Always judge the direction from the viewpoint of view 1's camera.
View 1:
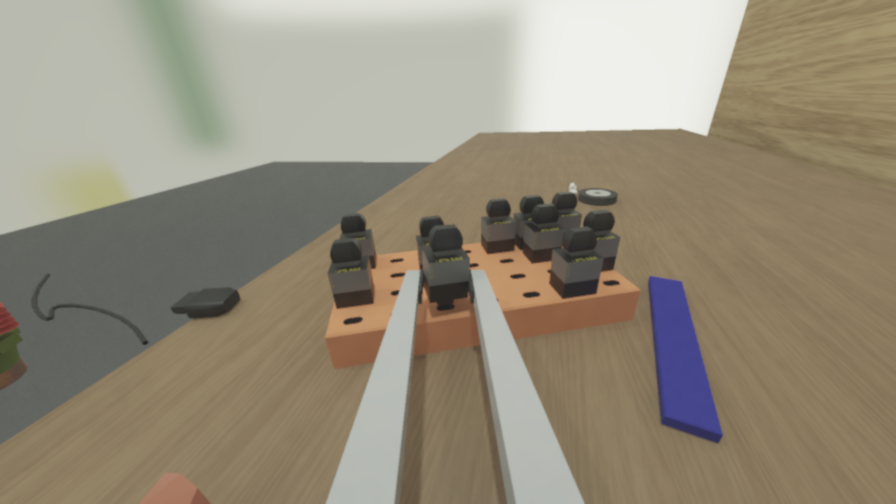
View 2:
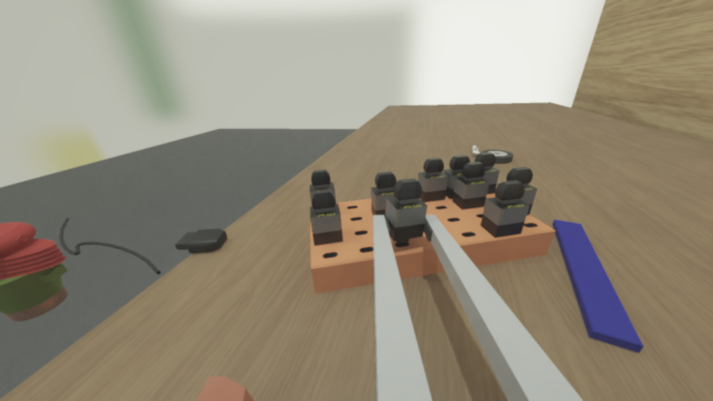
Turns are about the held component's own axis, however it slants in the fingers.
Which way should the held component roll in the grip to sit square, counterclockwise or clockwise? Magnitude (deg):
clockwise, 14°
